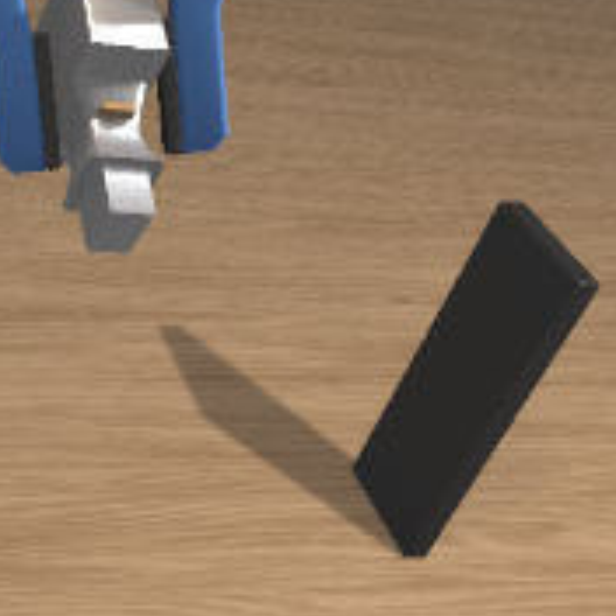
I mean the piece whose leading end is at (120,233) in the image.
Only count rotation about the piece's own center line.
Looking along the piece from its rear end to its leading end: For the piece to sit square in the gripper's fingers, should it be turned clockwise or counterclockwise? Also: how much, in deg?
Clockwise, 19°
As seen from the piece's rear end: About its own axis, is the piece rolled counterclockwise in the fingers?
Yes
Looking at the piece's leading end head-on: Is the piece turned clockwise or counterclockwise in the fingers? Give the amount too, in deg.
Clockwise, 19°
